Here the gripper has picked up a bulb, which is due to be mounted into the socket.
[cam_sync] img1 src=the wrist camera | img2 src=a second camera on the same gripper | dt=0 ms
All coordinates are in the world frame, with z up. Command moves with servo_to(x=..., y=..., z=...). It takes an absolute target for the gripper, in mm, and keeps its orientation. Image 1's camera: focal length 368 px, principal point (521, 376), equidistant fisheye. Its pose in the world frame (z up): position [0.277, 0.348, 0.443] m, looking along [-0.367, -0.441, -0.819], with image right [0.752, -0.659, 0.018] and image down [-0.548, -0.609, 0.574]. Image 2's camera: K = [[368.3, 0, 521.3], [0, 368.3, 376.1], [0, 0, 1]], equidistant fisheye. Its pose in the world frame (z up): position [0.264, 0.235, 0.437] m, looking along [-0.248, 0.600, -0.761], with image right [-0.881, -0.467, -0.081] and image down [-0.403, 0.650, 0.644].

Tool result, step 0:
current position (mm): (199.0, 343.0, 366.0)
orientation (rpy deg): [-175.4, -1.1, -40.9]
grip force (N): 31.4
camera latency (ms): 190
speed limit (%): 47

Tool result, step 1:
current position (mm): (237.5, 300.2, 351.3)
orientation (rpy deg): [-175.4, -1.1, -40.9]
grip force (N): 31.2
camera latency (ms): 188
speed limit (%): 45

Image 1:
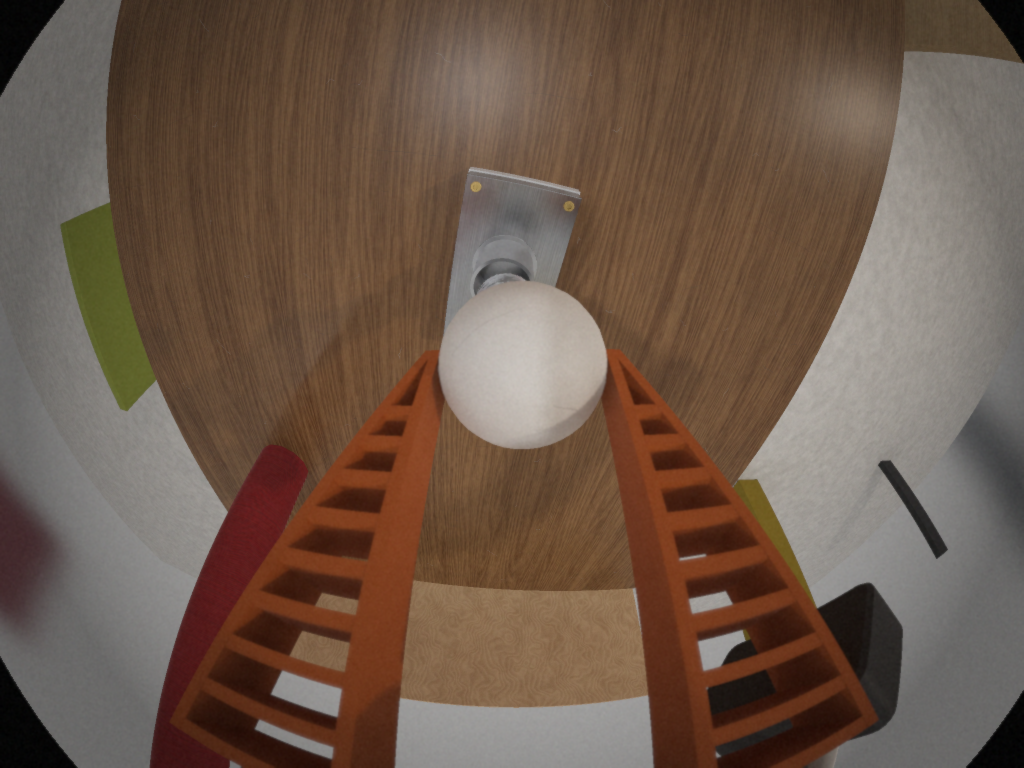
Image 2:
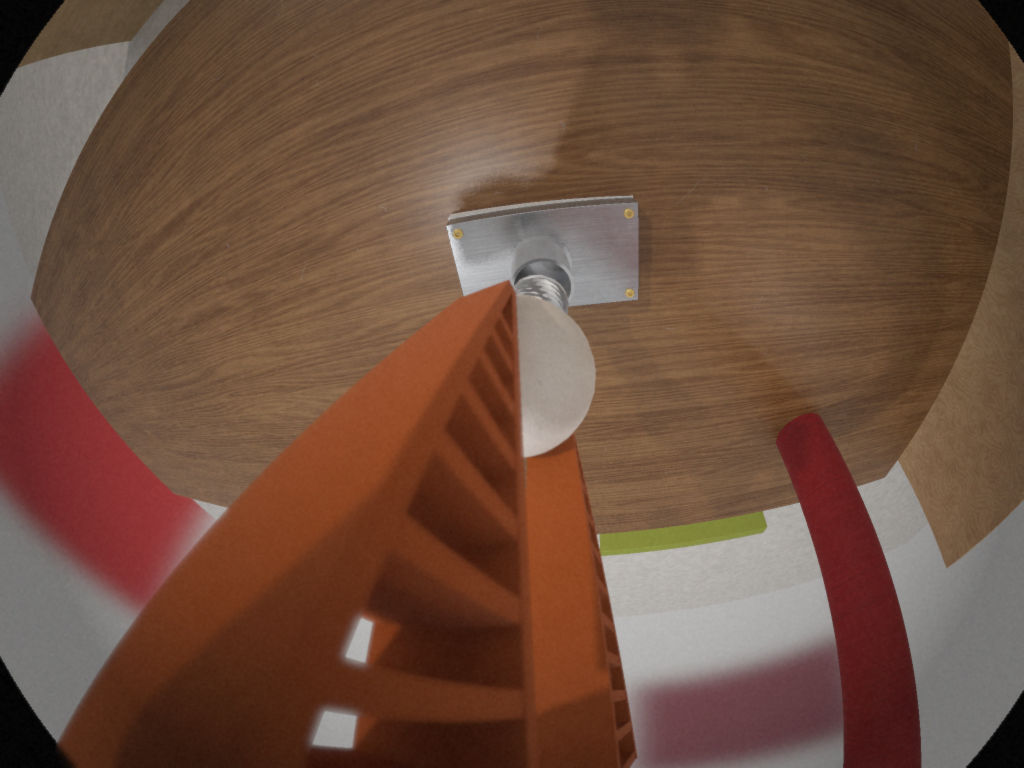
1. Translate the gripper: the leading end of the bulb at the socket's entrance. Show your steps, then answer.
Now at (237.5, 300.2, 351.3)
Move by (-1.4, 0.8, -15.9)
x: 237.5 - 1.4 = 236.1
y: 300.2 + 0.8 = 301.0
z: 351.3 - 15.9 = 335.4
Answer: servo_to(x=236.1, y=301.0, z=335.4)
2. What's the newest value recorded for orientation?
[-175.4, -1.1, -40.9]
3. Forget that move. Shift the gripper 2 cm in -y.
servo_to(x=237.5, y=280.2, z=351.3)
